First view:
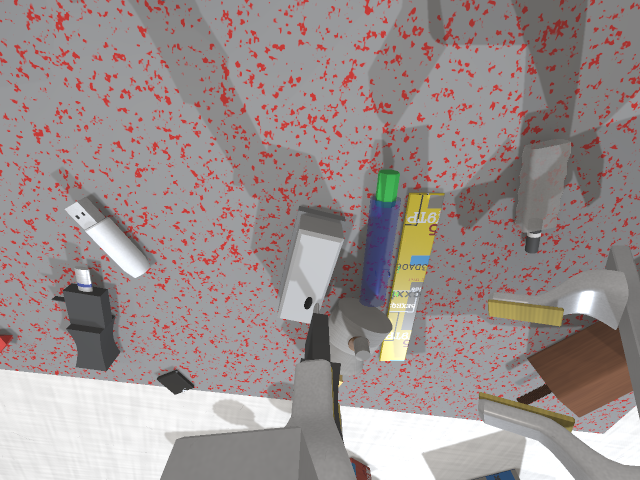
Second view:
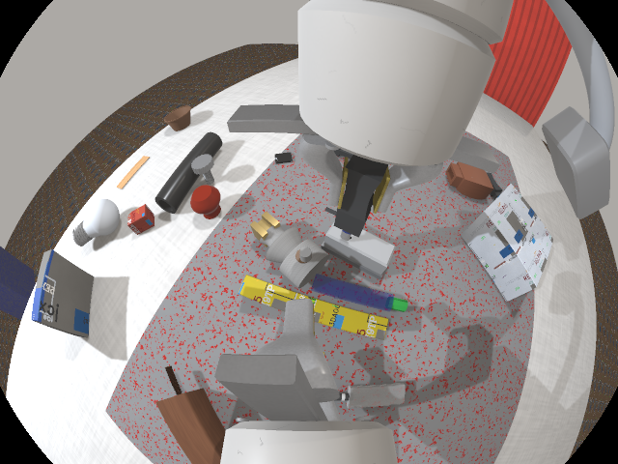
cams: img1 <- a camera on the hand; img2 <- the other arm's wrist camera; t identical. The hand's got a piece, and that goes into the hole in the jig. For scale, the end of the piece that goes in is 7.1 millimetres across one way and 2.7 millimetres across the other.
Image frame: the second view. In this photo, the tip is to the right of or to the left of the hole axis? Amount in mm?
0.9 mm left
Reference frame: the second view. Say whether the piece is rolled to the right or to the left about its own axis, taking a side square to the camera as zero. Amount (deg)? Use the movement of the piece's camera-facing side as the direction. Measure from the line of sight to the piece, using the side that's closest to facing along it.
Can't tell exactly from this view: somewhere between 24 degrees left and 6 degrees right. A closer look or another angle would help.
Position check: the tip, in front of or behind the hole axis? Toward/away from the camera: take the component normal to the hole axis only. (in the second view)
in front
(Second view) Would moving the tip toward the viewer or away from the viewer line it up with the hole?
away
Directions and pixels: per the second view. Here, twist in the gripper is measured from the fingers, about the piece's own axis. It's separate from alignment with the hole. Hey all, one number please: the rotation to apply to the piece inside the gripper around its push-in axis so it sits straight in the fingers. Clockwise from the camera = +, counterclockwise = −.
-21°
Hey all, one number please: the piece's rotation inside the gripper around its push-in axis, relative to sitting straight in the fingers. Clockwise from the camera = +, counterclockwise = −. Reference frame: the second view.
21°
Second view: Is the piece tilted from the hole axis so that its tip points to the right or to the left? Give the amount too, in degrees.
1 degree left
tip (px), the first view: (316, 308)
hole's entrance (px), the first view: (308, 303)
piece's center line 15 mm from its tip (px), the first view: (316, 331)
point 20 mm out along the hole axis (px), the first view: (307, 334)
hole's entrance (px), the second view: (346, 235)
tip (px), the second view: (344, 238)
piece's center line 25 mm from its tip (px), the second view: (351, 218)
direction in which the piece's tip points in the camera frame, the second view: [-0.02, 0.51, 0.86]
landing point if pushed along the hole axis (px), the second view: (344, 239)
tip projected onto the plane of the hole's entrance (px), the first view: (316, 304)
